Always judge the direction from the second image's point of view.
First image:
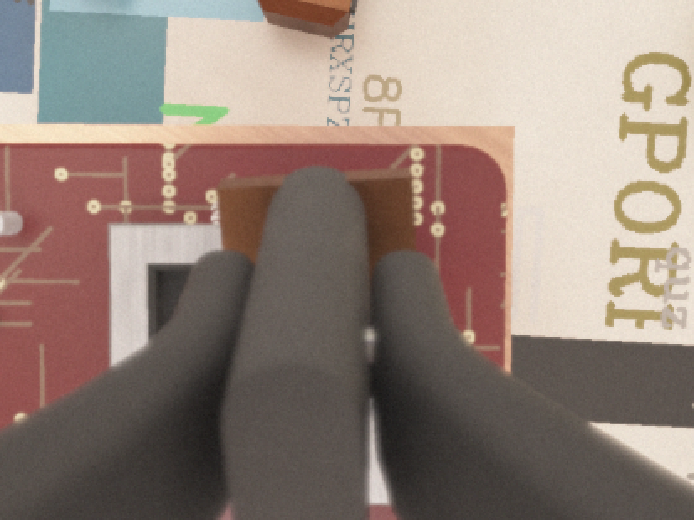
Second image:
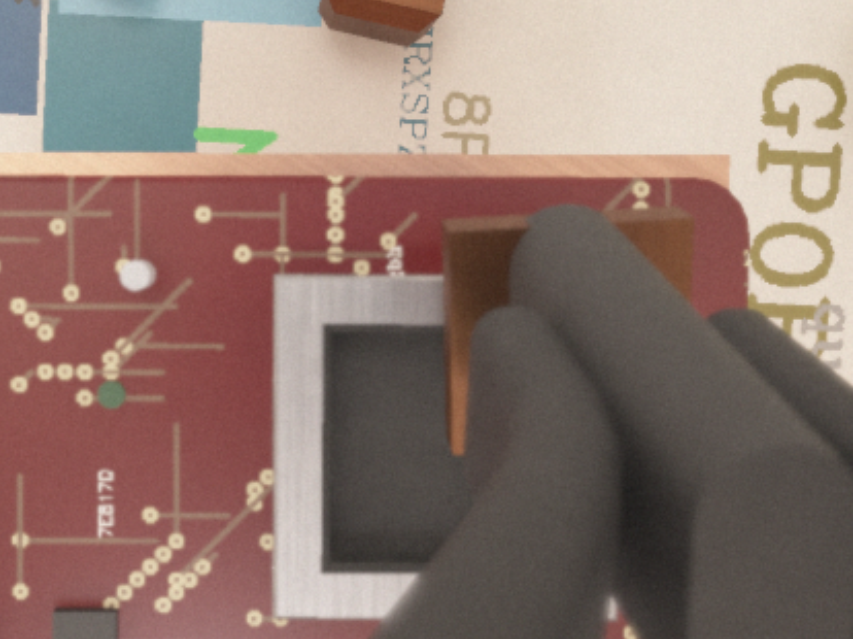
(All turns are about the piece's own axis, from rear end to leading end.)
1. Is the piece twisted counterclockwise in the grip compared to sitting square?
Yes
